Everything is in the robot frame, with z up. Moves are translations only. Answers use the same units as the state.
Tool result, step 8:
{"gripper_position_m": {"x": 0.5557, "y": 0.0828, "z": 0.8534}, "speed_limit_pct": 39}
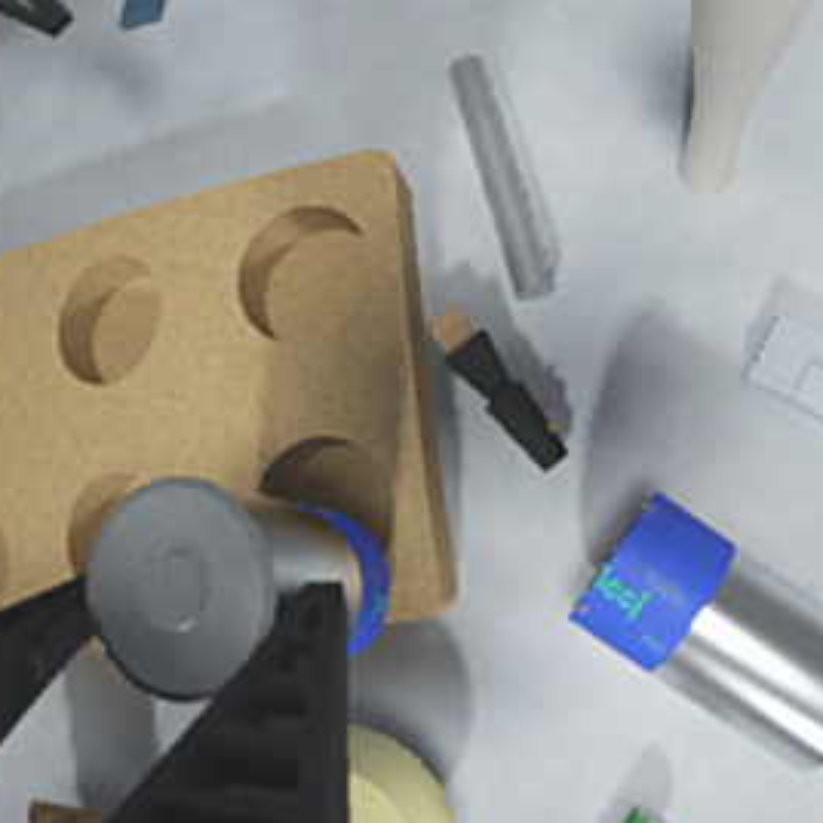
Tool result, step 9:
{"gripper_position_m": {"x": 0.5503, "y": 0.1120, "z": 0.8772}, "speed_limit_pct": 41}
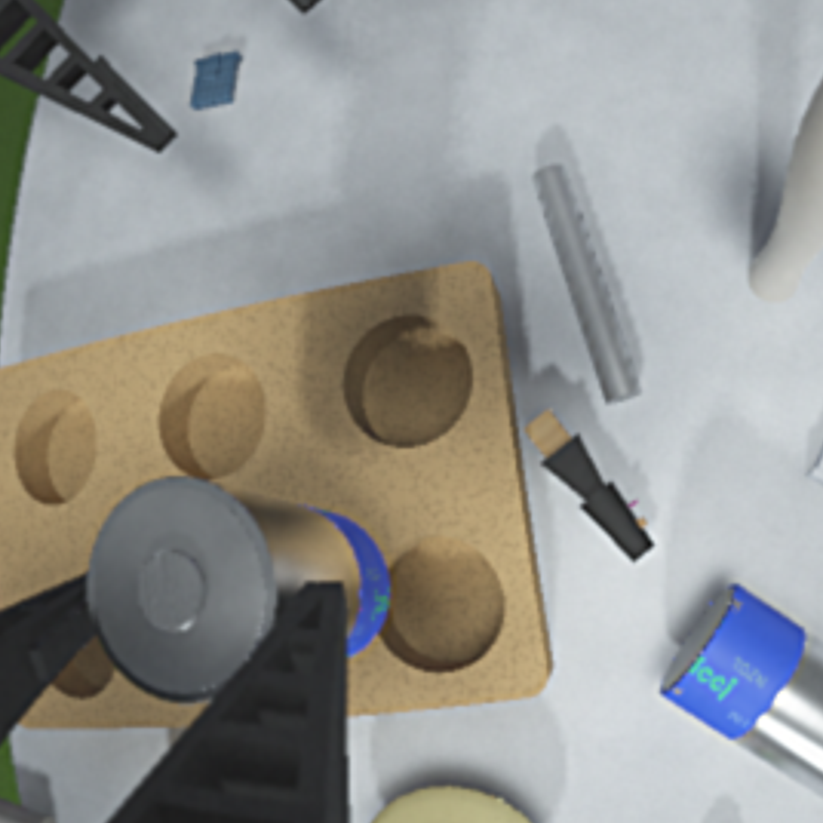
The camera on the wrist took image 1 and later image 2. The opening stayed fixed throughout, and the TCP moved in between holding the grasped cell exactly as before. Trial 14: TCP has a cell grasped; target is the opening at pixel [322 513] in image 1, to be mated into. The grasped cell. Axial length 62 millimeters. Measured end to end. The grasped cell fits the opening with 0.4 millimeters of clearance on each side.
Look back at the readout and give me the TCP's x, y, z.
{"x": 0.5503, "y": 0.1120, "z": 0.8772}
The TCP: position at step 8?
{"x": 0.5557, "y": 0.0828, "z": 0.8534}
